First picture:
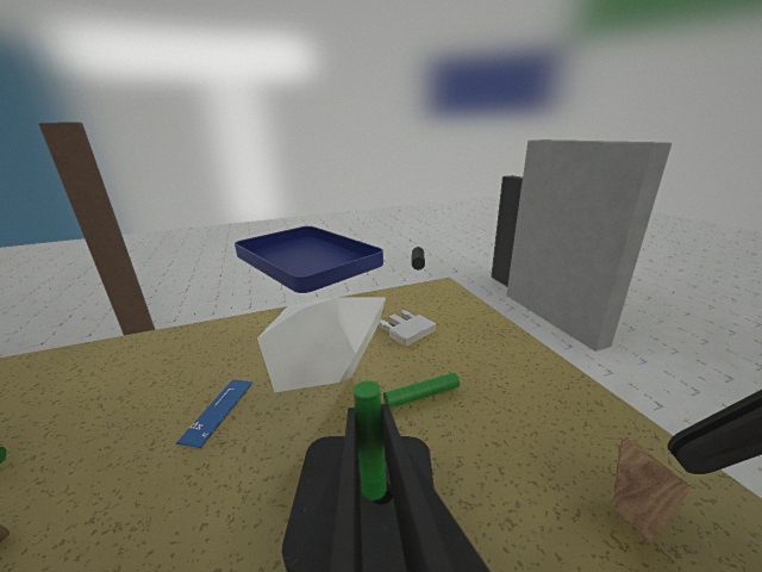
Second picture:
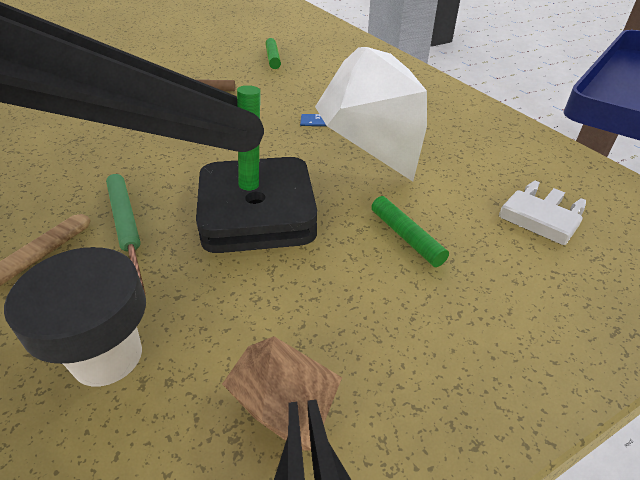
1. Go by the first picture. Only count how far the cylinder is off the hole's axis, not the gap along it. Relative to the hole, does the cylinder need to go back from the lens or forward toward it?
Back from the lens, 2 mm.

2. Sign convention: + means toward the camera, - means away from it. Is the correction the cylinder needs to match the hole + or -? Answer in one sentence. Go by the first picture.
The correction is -.

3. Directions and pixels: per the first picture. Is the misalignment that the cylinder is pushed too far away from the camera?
No

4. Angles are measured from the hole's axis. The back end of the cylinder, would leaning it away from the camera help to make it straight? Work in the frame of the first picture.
No

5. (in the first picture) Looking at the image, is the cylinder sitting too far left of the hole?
Yes

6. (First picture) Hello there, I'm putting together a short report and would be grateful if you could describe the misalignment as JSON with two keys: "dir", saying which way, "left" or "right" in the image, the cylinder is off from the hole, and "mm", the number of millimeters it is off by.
{"dir": "left", "mm": 3}

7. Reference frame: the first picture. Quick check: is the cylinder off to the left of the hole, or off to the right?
It's off to the left.
